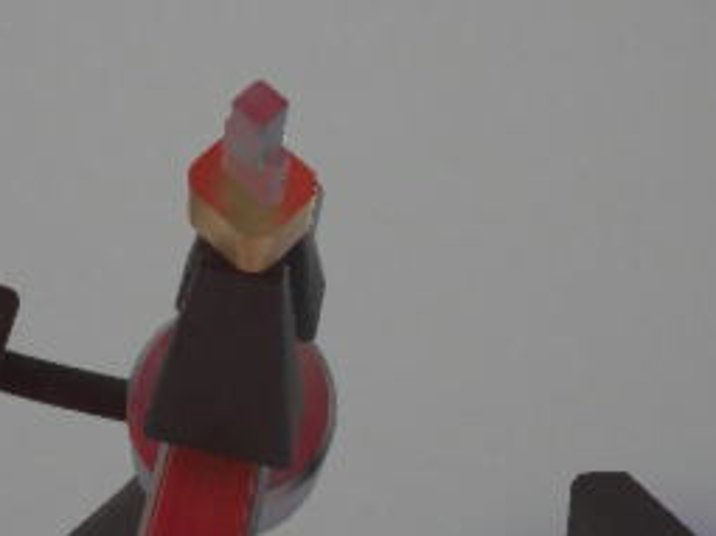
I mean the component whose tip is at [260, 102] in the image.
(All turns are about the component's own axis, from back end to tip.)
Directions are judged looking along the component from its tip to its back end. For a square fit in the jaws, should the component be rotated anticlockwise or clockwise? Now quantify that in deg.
anticlockwise, 32°

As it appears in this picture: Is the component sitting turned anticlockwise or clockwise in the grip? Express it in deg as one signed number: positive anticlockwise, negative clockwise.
-32

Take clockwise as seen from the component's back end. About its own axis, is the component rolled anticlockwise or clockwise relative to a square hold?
anticlockwise

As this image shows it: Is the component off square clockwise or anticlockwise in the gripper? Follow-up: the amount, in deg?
clockwise, 32°
